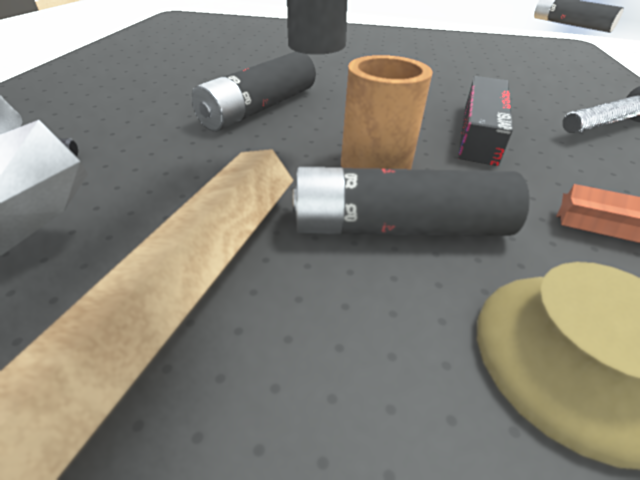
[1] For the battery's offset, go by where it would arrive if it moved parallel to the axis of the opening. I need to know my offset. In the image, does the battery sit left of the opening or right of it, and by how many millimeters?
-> Left of it, 26.7 mm
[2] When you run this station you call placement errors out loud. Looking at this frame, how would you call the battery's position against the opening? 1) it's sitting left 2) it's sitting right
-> 1
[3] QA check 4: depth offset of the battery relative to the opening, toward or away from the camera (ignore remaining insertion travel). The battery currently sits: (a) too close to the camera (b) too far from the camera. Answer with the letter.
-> b
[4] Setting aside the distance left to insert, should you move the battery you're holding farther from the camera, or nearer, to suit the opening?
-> Nearer
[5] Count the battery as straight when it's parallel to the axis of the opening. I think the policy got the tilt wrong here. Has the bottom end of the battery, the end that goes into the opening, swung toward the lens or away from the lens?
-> away
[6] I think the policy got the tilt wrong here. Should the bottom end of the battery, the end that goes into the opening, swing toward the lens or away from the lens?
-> toward
